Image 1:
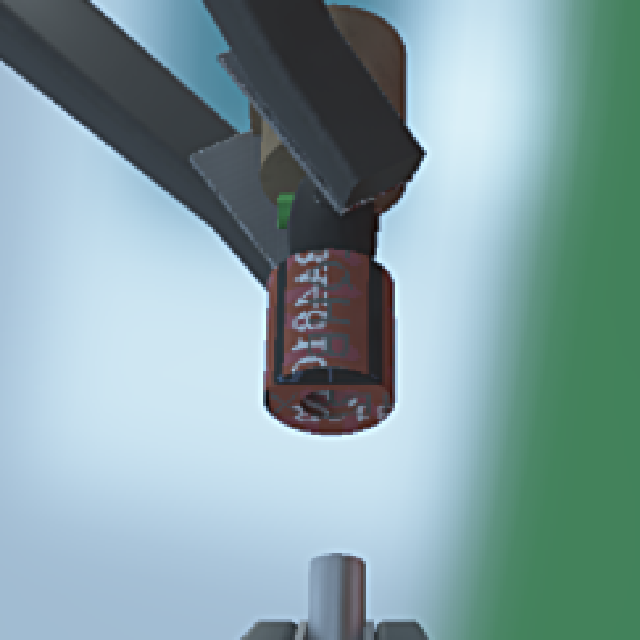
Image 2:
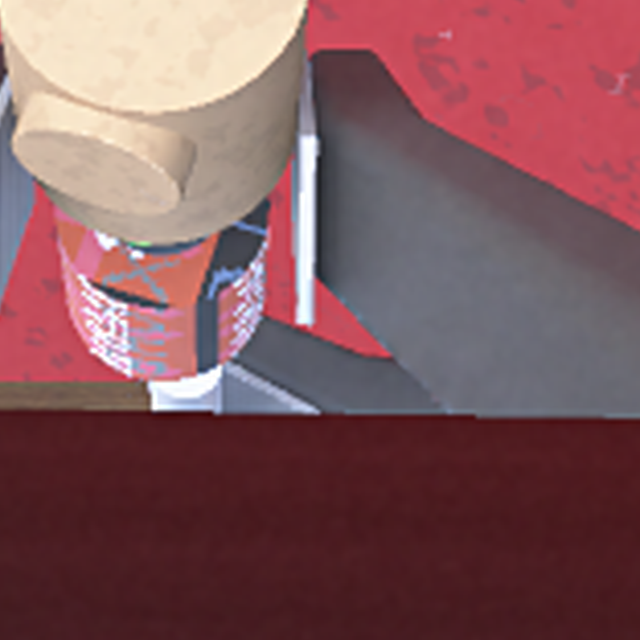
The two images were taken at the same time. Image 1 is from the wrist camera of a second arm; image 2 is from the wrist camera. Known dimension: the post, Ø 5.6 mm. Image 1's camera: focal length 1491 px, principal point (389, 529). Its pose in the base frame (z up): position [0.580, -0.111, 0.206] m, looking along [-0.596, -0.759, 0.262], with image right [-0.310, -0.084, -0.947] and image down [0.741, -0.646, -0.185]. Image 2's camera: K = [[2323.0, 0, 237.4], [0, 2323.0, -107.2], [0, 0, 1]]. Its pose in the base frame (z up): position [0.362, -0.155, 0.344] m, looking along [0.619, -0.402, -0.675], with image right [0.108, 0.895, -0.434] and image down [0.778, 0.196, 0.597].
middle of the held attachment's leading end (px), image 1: (329, 404)
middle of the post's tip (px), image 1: (337, 565)
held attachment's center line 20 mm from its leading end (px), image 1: (332, 244)
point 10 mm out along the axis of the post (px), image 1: (339, 473)
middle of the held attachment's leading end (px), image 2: (166, 287)
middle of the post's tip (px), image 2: (185, 362)
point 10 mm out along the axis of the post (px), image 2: (184, 317)
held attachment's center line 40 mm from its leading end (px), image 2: (154, 24)
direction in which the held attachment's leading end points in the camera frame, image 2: [-0.01, 0.50, 0.86]
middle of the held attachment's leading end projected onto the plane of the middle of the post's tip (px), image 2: (170, 373)
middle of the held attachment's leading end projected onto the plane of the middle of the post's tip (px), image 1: (326, 568)
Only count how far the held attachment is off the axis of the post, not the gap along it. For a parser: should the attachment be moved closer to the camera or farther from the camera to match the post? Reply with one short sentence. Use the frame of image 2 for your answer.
It should be moved farther from the camera.
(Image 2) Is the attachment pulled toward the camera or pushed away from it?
pulled
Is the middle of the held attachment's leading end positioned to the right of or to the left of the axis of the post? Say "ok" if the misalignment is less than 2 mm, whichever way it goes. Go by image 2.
ok
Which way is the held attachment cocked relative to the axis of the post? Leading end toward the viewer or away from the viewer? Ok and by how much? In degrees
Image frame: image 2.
0.0°
